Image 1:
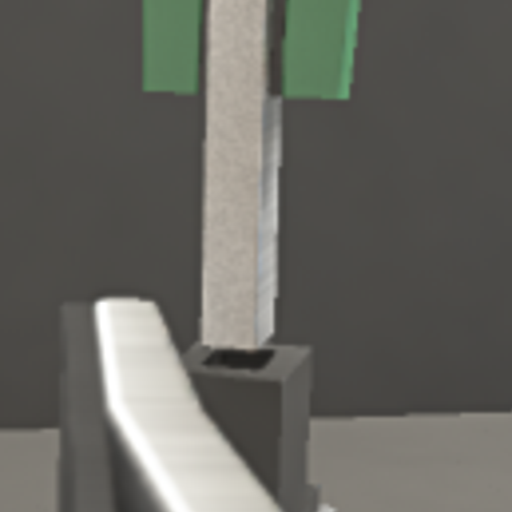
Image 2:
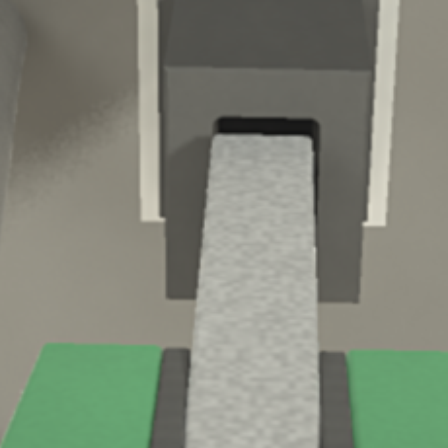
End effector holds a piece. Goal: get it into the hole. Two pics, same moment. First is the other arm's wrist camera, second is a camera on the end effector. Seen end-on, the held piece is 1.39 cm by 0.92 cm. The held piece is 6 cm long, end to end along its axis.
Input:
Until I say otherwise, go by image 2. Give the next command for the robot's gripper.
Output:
It's lined up and straight, so slide it straight in.
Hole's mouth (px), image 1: (239, 357)
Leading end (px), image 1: (237, 340)
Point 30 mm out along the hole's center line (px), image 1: (245, 176)
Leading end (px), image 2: (260, 204)
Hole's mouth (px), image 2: (265, 190)
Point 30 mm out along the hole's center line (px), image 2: (263, 337)
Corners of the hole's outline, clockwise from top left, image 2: (212, 115), (321, 118), (315, 262), (211, 260)
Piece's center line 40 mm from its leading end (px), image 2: (253, 418)
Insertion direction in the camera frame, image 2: [0.01, -0.51, 0.86]
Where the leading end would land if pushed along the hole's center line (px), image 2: (261, 191)
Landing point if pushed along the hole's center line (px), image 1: (237, 357)
